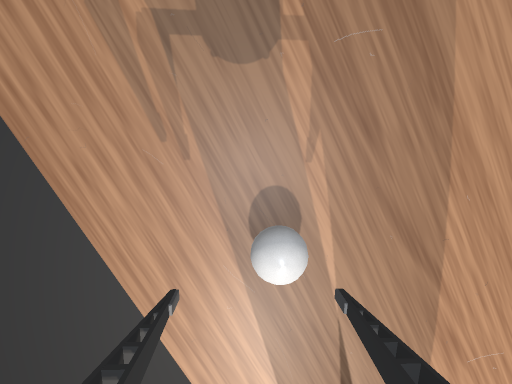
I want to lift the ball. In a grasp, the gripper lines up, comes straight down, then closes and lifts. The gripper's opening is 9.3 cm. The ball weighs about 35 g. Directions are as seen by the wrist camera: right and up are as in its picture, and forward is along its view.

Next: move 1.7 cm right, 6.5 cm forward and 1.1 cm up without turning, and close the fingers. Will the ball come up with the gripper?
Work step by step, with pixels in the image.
Open fingertips: [223, 248] and [328, 248]
Their height above the table: 1.6 cm
Way in: clear.
The fingers overlap it by 3.2 cm from their tips.
Width at the pads: 4.7 cm
Once gripped, the pads press on it head-on.
Weight: about 35 g
Center of mass: [279, 254], 0.2 cm horizontally from the middle of where it's gripped
The pads can hold that.
Answer: Yes.

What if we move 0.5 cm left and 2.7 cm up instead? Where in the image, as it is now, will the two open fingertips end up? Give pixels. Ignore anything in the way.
[170, 248] and [325, 249]
